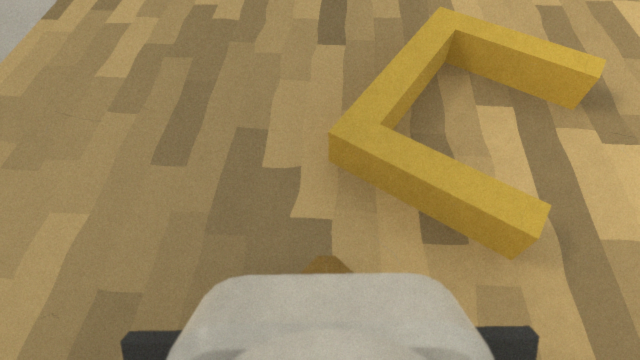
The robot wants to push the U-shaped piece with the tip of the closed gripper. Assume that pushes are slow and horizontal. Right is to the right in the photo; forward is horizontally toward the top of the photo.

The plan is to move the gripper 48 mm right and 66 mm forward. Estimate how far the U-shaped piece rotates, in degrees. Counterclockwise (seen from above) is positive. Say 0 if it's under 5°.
0

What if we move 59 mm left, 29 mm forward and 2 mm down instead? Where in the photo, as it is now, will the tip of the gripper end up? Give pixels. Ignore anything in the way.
(212, 213)
